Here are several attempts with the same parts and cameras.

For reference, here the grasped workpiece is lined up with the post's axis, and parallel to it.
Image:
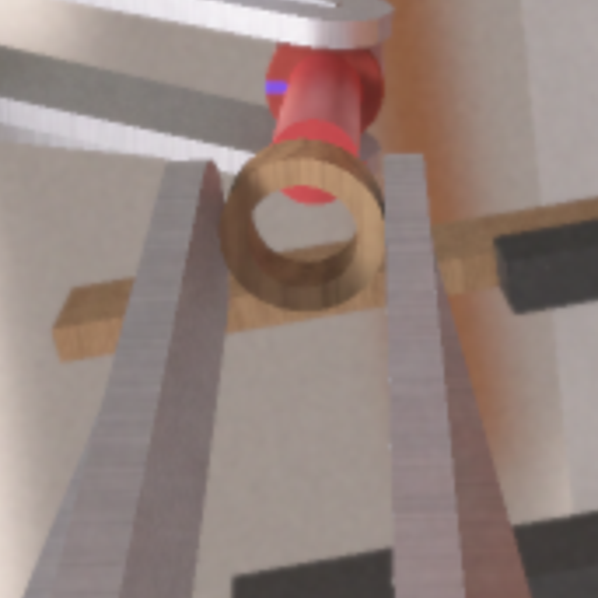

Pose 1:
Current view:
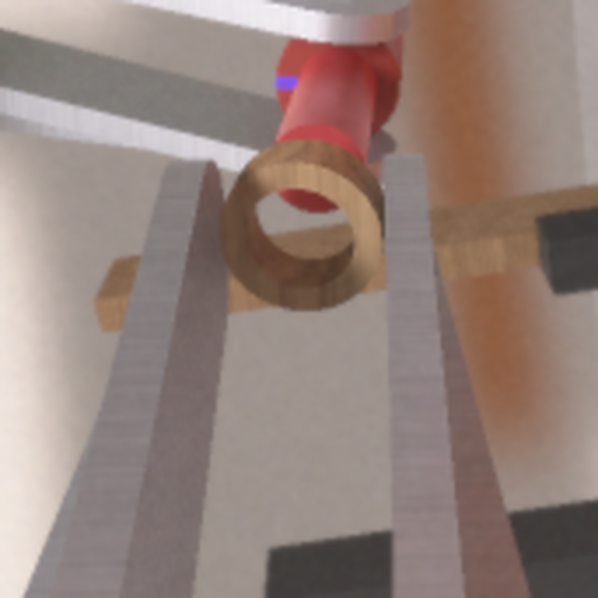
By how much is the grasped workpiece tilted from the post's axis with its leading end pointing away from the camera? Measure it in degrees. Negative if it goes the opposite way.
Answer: -2.5
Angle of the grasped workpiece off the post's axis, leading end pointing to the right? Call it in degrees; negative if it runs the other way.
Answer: 2.6
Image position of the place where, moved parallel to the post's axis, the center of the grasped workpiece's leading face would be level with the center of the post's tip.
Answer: [316, 182]
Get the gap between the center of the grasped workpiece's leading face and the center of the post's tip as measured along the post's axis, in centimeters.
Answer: 0.94

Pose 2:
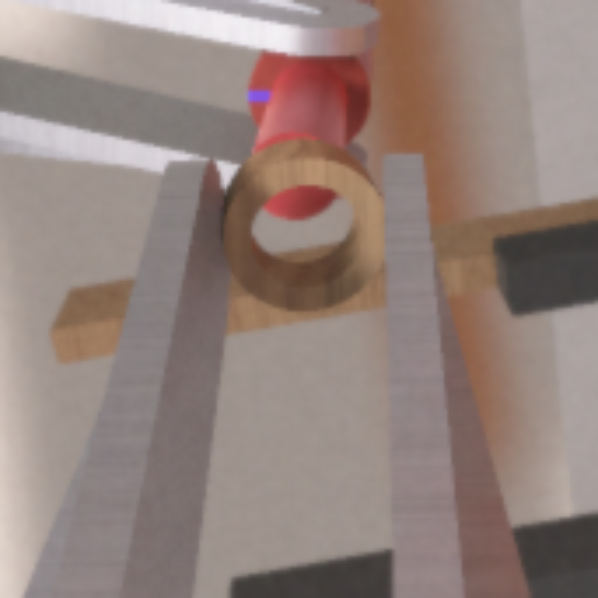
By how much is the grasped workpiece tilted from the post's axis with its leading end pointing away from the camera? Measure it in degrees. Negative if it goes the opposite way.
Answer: 2.0
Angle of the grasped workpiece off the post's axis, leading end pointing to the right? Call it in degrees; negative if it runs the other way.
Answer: -8.6
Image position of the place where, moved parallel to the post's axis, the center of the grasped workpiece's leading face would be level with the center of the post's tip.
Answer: [306, 178]
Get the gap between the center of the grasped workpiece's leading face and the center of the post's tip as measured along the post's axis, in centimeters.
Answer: 1.20

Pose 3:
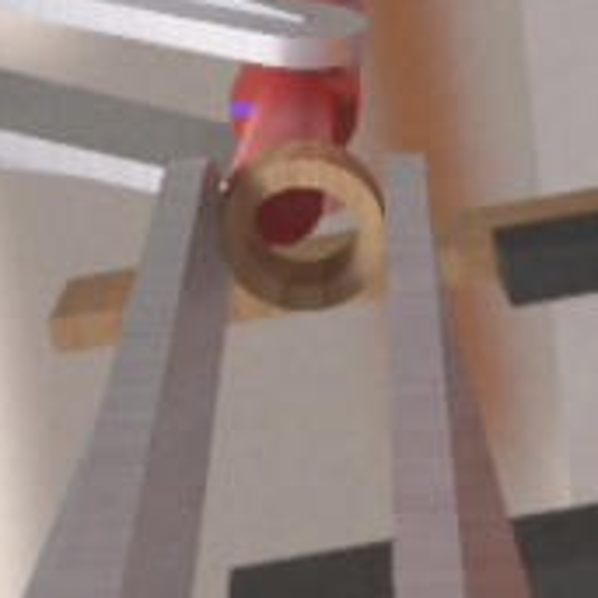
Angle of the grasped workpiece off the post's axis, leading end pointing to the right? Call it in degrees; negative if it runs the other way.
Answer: -1.3
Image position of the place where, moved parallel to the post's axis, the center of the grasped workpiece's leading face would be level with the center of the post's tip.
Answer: [306, 205]
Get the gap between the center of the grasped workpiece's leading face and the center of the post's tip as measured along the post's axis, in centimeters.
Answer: 0.23
